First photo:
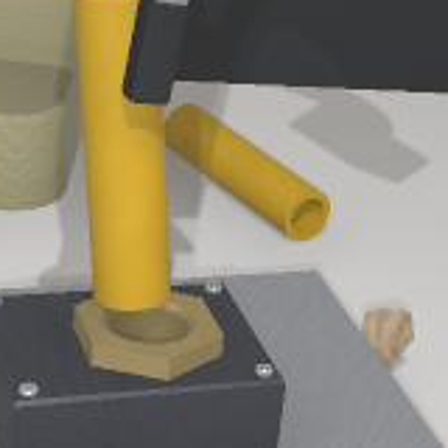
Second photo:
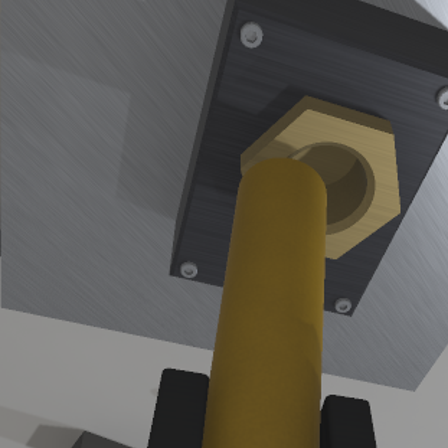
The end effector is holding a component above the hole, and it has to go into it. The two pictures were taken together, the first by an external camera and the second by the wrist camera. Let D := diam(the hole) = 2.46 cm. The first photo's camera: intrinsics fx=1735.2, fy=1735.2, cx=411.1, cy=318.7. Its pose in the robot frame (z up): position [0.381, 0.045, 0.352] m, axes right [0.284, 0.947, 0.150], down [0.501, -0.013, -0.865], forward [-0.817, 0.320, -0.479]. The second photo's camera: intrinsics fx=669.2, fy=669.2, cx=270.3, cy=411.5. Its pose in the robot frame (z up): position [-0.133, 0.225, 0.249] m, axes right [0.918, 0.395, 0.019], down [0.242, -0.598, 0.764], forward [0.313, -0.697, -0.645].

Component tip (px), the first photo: [132, 292]
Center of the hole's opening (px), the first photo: [149, 320]
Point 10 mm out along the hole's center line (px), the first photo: [151, 291]
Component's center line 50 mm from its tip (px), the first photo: [124, 142]
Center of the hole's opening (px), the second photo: [323, 191]
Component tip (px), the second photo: [282, 196]
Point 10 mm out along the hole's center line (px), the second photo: [325, 212]
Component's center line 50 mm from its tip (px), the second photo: [269, 336]
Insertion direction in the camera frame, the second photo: [-0.02, -0.76, 0.64]
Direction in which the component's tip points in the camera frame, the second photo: [0.07, -0.82, 0.57]
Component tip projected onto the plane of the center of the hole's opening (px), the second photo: [281, 189]
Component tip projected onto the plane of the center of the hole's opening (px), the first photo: [131, 303]
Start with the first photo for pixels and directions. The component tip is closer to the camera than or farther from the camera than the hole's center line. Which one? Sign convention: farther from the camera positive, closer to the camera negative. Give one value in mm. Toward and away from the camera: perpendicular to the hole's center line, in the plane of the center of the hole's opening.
9.8
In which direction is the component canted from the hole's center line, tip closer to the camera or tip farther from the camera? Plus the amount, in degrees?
Closer, 1.2°
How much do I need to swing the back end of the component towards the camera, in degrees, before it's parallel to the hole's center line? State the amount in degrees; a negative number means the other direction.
1.2
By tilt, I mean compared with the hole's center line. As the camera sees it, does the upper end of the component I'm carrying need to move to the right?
Yes
